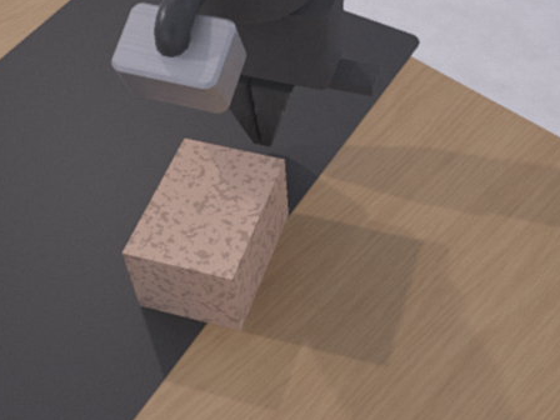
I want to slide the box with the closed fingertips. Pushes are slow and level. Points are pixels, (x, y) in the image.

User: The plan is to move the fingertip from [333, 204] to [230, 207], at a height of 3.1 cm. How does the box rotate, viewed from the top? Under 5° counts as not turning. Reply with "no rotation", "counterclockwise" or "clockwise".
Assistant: counterclockwise
